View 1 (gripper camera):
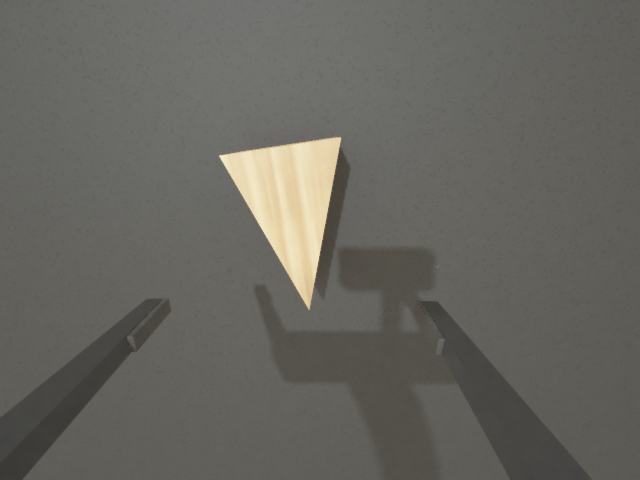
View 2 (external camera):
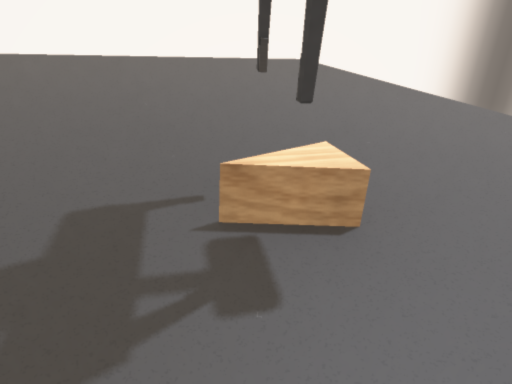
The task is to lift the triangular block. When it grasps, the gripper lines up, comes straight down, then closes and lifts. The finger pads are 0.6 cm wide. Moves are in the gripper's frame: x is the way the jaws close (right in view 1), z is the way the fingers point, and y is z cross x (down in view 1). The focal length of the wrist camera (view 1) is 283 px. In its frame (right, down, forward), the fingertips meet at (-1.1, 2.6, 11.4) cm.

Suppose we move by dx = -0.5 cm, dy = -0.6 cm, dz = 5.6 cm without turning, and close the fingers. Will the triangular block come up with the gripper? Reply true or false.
true

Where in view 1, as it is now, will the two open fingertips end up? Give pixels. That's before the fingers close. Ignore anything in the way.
(208, 241) and (377, 242)

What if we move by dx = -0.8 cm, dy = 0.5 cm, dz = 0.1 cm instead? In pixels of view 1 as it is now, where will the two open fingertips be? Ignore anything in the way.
(155, 312) and (394, 314)

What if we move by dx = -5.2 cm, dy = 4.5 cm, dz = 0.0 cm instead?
(73, 389) and (288, 390)

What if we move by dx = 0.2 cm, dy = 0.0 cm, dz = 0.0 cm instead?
(174, 304) and (418, 306)

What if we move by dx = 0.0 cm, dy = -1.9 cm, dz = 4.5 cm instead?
(206, 224) and (392, 226)
